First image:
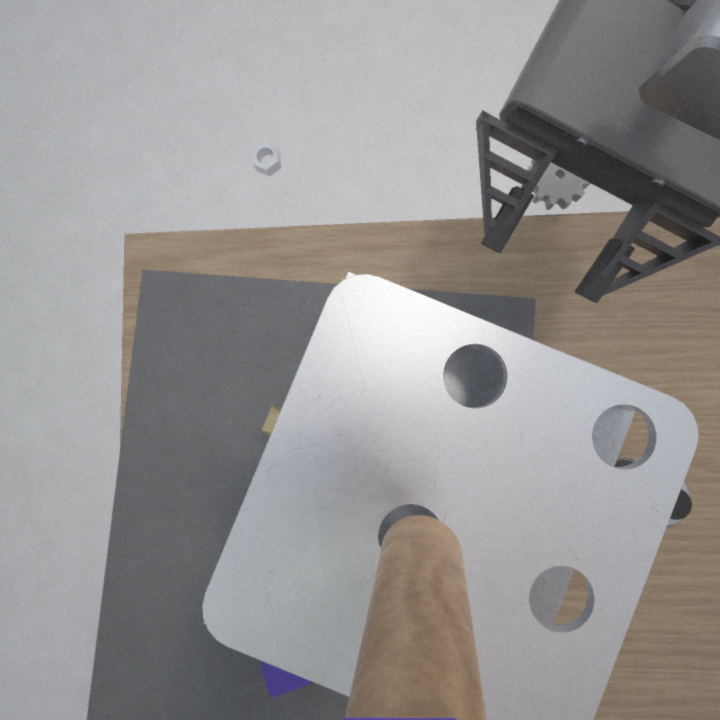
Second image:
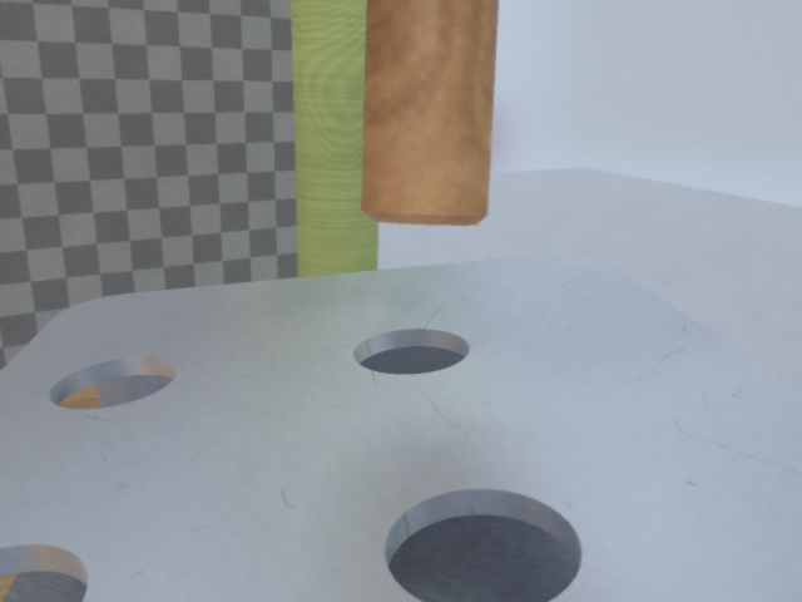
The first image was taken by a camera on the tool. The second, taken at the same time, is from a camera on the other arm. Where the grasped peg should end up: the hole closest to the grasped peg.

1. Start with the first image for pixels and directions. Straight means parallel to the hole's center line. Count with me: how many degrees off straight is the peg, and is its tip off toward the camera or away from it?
3 degrees, toward the camera.
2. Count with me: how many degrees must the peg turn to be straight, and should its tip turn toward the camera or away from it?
3 degrees, away from the camera.
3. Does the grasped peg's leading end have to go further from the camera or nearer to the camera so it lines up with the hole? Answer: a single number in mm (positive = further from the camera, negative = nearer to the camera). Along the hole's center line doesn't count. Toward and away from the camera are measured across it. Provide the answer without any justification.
7.4
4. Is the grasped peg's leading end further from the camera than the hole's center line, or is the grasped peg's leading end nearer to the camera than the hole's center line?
nearer
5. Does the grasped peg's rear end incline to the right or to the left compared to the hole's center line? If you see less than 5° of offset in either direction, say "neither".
left
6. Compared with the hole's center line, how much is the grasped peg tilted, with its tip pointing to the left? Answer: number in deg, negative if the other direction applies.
-11
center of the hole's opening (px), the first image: (410, 537)
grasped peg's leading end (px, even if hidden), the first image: (421, 550)
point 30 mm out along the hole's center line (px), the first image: (422, 573)
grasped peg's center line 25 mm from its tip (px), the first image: (419, 599)
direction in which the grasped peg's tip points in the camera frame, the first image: [0.16, -0.08, 0.98]
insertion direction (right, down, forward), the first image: [-0.01, 0.03, 1.00]
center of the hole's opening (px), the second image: (411, 349)
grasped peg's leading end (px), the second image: (423, 222)
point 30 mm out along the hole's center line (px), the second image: (403, 220)
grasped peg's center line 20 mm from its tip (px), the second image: (427, 122)
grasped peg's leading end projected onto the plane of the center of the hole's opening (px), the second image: (431, 360)
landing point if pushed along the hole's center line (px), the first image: (409, 518)
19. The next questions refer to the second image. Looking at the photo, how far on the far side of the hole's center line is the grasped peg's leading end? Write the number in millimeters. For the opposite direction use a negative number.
-6.4
